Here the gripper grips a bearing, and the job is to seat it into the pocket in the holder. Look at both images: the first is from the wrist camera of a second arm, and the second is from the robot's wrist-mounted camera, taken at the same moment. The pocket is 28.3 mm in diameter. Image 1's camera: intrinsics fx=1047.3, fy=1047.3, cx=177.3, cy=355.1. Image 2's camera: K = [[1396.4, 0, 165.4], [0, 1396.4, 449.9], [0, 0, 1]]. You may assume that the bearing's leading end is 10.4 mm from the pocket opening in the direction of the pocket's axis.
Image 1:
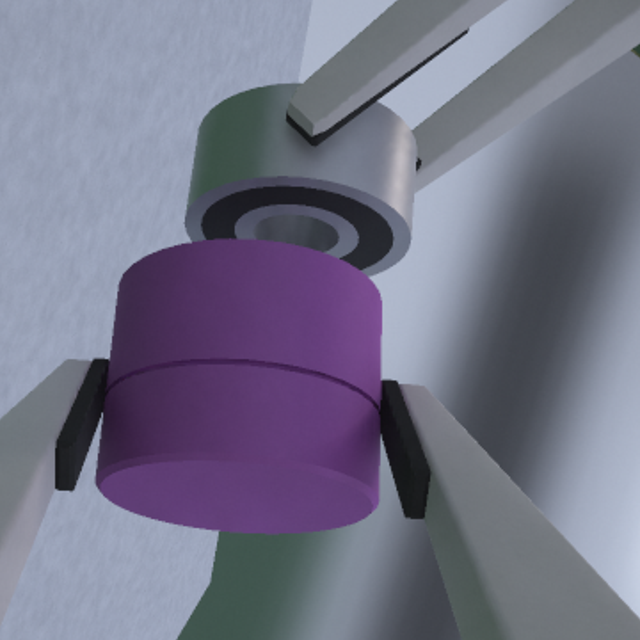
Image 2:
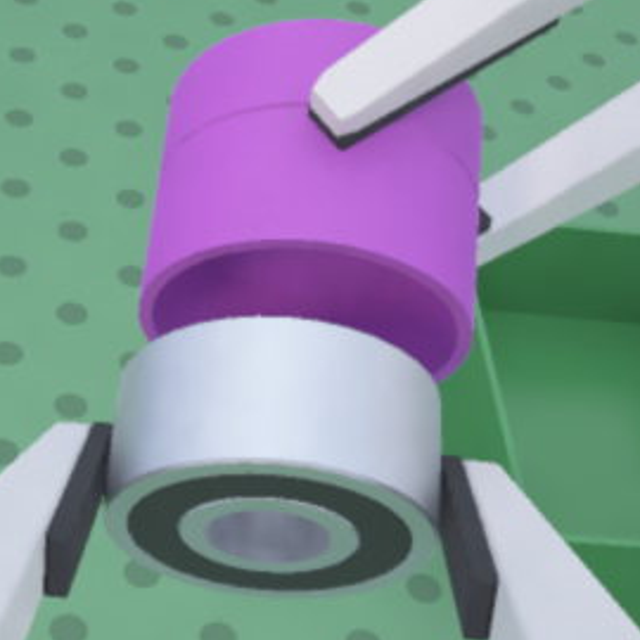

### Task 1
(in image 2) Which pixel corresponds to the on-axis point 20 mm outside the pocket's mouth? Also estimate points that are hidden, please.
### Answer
(282, 532)
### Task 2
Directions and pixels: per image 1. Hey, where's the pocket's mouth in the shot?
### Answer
(248, 302)
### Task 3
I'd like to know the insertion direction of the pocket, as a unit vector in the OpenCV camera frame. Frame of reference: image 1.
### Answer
[-0.09, 0.92, -0.38]
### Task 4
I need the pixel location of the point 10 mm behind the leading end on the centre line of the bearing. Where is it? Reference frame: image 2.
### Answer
(270, 509)
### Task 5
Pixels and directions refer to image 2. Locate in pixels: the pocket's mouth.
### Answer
(302, 331)
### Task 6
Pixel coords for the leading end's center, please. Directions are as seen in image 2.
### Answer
(277, 404)
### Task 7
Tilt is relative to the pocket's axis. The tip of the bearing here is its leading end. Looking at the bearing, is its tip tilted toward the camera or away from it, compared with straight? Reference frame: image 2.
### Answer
away
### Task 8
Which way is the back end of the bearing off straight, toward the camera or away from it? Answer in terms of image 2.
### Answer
Toward the camera, by 3°.
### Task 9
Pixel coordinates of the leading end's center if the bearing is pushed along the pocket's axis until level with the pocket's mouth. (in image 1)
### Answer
(292, 311)
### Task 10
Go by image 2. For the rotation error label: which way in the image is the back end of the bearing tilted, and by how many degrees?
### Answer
Right, 2°
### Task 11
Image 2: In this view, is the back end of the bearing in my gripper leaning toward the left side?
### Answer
No
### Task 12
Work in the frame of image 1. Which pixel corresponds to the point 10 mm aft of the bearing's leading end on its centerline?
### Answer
(303, 165)
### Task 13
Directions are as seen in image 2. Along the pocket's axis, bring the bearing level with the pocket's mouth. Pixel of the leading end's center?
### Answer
(288, 301)
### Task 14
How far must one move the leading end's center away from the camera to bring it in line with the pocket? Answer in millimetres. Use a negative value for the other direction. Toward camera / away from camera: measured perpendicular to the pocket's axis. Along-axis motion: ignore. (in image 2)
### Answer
5
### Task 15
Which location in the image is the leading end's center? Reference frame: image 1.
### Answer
(296, 235)
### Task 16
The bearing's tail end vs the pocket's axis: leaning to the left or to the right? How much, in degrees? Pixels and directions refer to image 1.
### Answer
Right, 3 deg
